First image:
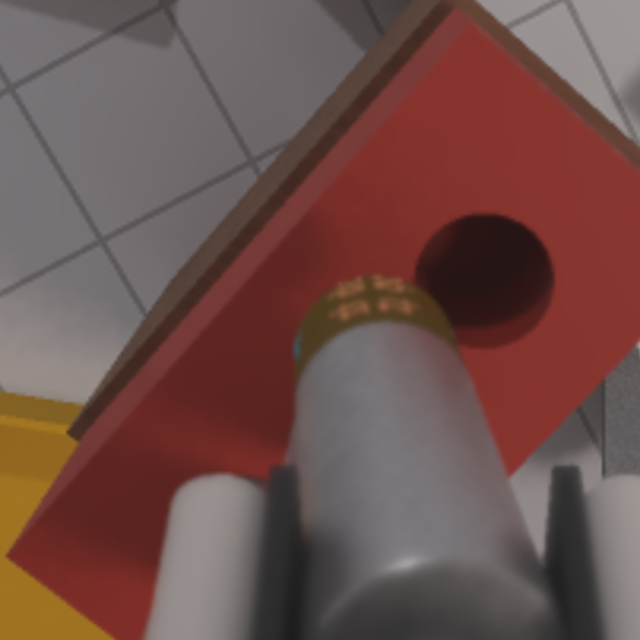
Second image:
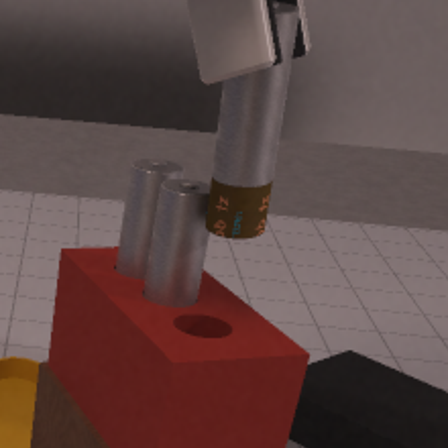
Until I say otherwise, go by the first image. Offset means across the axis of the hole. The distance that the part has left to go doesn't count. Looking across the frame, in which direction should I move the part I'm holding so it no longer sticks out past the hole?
To the right.

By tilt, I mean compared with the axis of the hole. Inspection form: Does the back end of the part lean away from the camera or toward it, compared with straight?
The back end leans 2° away from the camera.

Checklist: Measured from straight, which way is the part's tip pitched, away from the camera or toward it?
The tip is pitched 2° toward the camera.

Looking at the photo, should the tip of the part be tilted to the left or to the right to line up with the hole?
To the right.
